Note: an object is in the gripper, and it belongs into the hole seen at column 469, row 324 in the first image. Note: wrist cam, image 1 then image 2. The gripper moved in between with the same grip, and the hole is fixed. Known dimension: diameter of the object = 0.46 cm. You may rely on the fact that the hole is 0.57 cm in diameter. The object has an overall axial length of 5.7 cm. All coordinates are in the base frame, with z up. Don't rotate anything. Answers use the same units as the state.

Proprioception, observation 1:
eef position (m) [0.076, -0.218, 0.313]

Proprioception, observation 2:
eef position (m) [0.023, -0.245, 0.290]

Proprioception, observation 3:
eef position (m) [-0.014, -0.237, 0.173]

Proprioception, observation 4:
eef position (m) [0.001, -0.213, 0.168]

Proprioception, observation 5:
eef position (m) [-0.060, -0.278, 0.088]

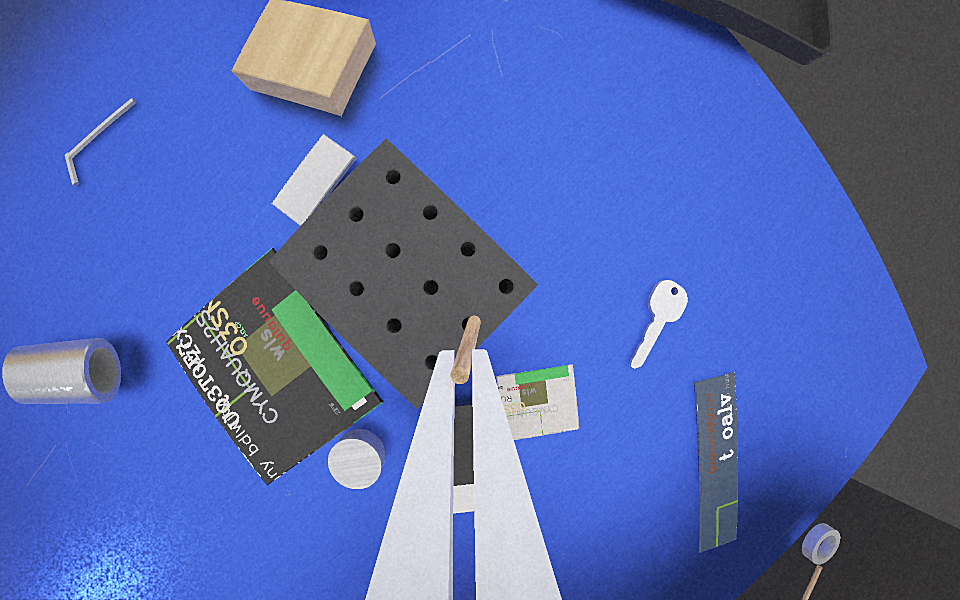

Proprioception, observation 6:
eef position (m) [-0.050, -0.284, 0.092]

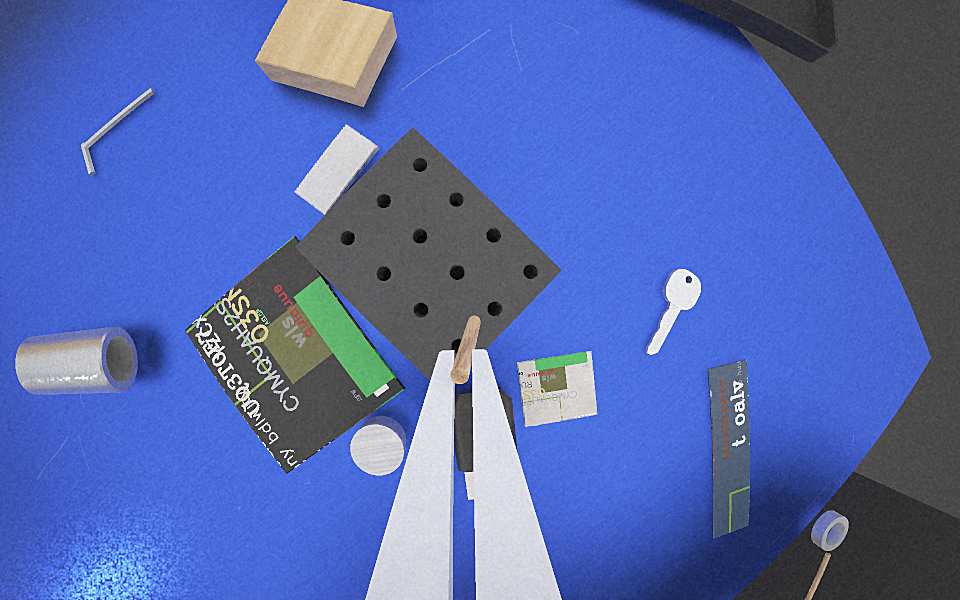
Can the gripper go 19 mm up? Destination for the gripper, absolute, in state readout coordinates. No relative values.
[-0.050, -0.284, 0.111]
